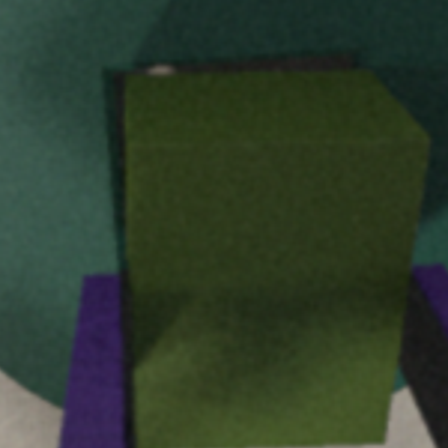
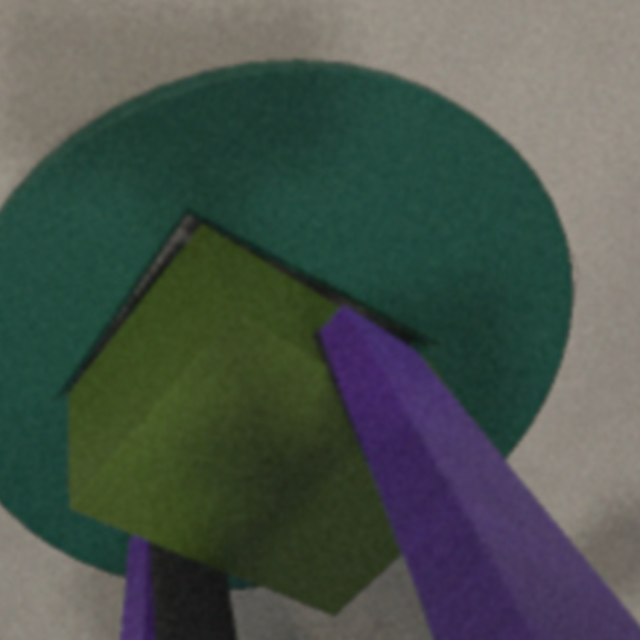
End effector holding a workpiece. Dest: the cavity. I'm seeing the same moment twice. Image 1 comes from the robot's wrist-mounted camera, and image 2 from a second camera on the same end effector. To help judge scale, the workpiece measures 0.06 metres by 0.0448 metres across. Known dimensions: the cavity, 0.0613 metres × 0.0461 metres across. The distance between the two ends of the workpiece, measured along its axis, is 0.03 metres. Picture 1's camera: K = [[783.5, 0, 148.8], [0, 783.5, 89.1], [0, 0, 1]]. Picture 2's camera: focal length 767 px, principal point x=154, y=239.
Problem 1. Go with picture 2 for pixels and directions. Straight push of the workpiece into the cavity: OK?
Not yet. Roll the workpiece 3° counterclockwise, as seen from its back end. Then guide it straight in.

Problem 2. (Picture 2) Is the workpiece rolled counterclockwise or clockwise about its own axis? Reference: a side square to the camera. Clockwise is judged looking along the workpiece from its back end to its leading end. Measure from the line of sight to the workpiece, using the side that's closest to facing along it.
counterclockwise
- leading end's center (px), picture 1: x=241, y=214
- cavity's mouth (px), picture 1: x=240, y=211
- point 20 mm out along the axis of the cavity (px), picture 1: x=258, y=270
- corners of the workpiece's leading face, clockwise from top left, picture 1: x=125, y=73, x=369, y=69, x=340, y=335, x=128, y=341
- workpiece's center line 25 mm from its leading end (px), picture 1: x=264, y=292
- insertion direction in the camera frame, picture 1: [-0.05, -0.37, 0.93]
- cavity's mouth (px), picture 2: x=251, y=374
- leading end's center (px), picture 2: x=252, y=377
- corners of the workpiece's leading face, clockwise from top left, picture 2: x=201, y=223, x=430, y=361, x=293, y=500, x=67, y=394
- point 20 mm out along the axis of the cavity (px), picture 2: x=275, y=442
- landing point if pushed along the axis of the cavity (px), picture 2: x=251, y=373
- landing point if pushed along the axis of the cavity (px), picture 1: x=240, y=211

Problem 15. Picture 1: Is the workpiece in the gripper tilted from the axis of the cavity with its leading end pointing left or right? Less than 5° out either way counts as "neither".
neither
